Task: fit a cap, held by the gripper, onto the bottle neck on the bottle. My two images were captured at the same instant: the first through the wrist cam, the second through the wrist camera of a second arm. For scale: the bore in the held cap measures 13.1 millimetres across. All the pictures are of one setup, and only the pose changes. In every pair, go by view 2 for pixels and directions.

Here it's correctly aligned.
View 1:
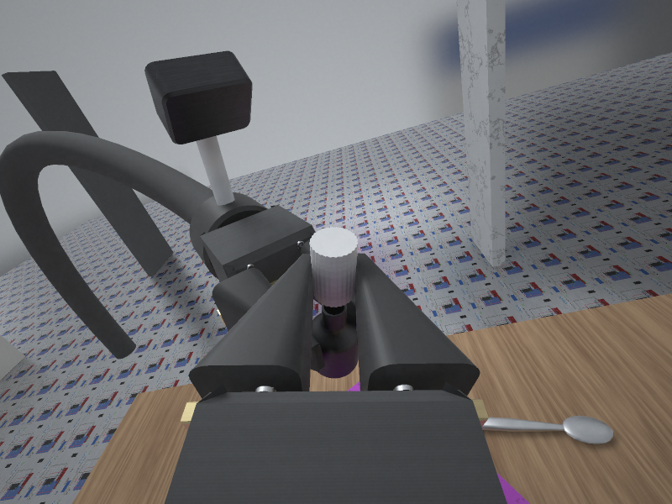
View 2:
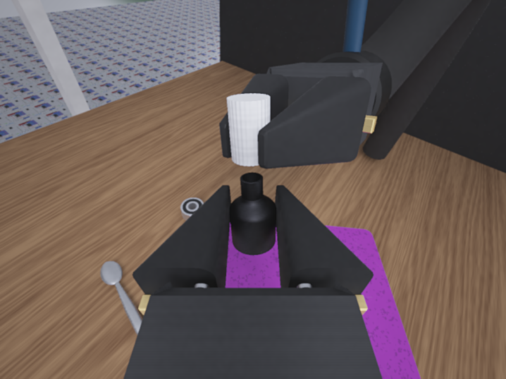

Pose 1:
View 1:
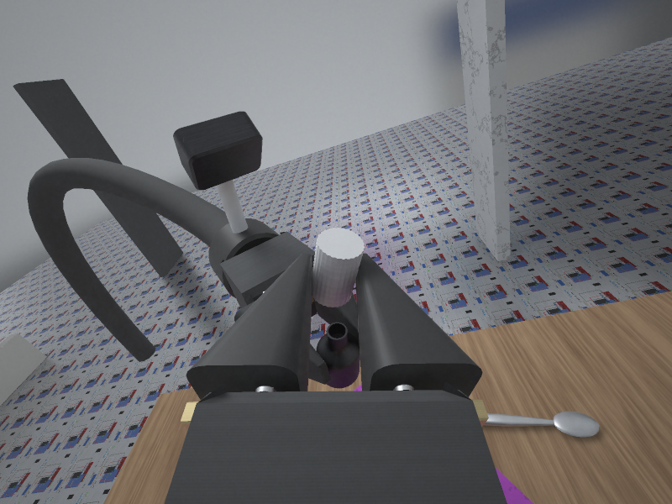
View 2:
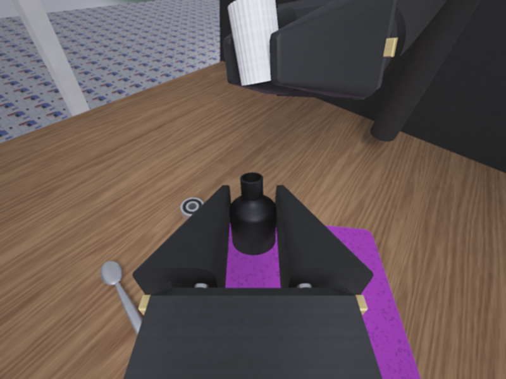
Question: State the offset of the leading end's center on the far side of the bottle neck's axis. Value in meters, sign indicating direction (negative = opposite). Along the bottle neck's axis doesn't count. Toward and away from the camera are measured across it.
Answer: 0.0065

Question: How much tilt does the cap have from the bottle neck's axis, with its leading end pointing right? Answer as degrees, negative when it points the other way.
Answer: 8

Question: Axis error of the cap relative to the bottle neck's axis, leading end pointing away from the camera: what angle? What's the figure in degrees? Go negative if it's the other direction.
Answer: -6

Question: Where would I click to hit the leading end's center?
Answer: (262, 81)

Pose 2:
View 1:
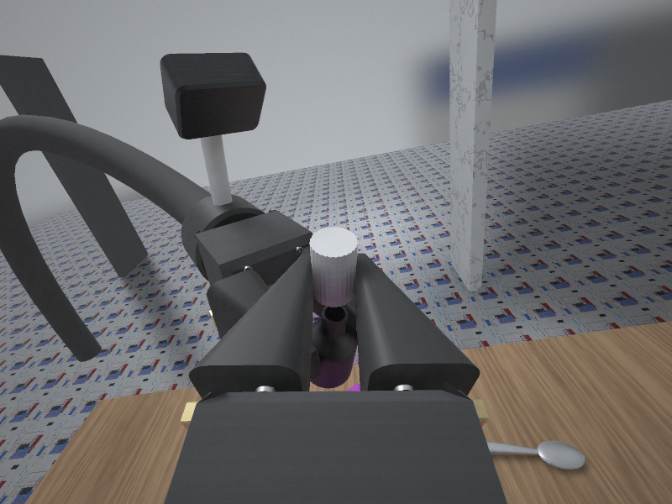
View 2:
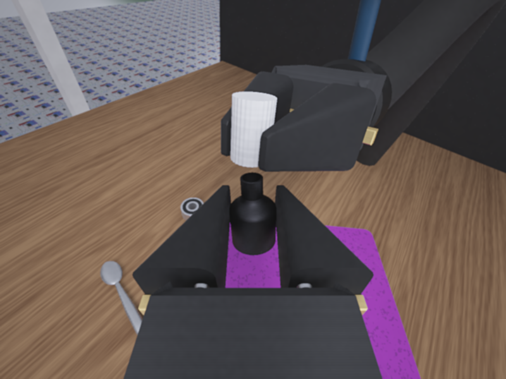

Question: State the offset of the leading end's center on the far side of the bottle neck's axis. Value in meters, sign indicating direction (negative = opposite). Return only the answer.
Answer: -0.0030

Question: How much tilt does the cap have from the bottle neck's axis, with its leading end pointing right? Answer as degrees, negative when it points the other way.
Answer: -6

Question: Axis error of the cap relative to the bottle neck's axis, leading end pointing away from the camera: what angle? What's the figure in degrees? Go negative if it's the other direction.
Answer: 1

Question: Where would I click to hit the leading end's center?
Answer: (249, 158)

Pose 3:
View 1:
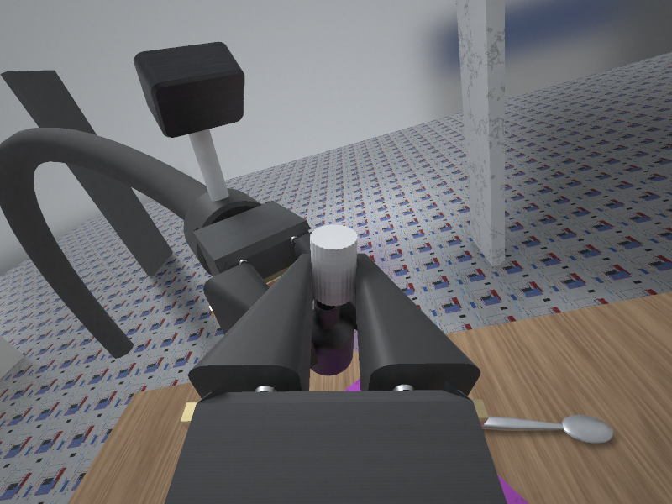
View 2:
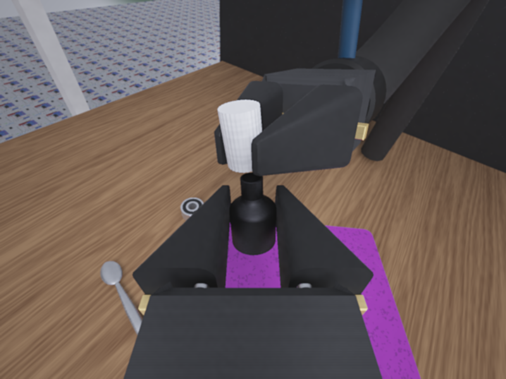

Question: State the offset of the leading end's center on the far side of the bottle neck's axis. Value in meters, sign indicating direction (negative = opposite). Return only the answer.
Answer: 0.0022

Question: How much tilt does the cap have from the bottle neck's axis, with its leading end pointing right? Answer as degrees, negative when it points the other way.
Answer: 4

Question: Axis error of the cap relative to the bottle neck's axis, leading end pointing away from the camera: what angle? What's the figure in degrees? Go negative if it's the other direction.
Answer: 5

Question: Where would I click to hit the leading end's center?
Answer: (246, 162)
